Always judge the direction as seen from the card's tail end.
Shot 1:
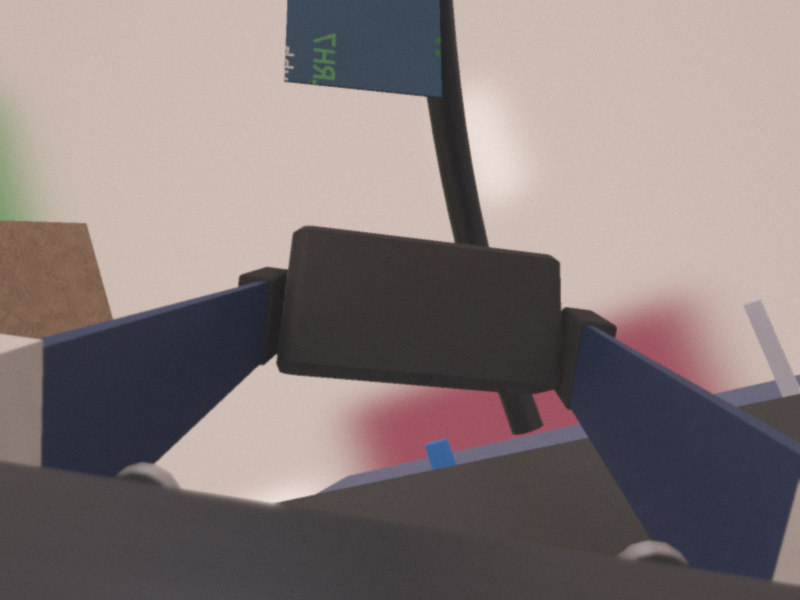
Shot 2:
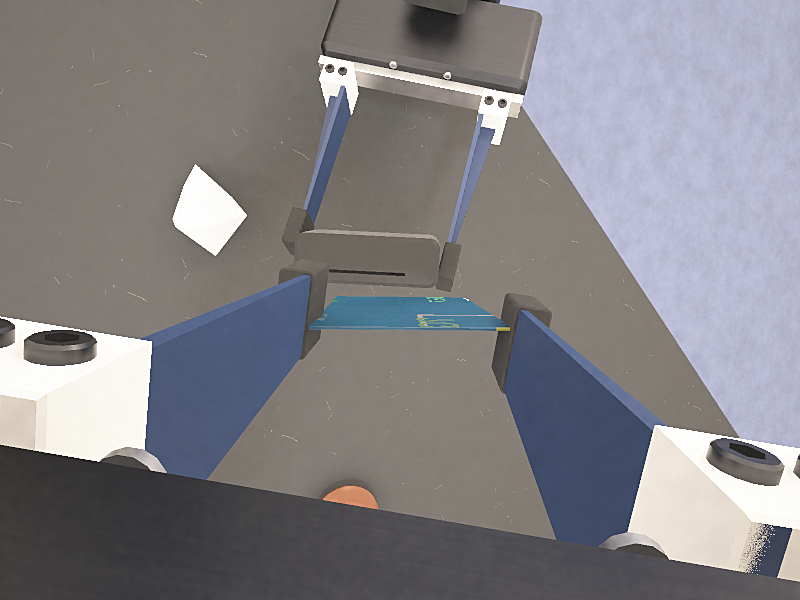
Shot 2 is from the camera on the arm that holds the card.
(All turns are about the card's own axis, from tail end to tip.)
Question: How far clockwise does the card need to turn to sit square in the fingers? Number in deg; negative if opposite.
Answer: 8.3
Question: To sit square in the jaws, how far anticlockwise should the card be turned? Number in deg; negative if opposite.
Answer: -8.3
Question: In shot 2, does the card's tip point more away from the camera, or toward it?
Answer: Away
